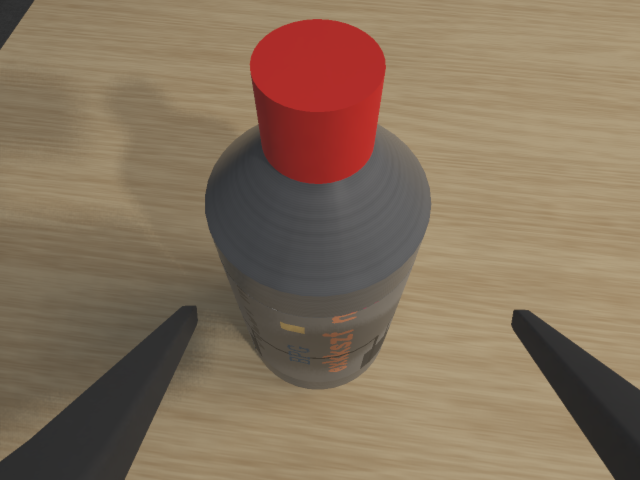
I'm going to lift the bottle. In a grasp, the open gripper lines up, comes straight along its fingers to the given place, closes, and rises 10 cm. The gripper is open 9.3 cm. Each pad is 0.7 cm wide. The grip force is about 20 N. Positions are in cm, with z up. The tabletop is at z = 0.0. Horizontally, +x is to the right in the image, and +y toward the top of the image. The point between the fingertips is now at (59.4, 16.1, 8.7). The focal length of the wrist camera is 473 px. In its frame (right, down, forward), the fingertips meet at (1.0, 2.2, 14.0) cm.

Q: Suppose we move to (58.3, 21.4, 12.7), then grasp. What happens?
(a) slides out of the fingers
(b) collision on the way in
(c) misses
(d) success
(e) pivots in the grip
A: d

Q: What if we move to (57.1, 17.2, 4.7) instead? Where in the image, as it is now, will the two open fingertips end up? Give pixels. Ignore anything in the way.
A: (164, 324) and (408, 327)

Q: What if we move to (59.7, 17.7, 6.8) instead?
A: (223, 289) and (491, 293)

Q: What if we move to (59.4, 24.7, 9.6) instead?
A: (221, 83) and (473, 86)

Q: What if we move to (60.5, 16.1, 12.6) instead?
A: (209, 249) and (627, 254)
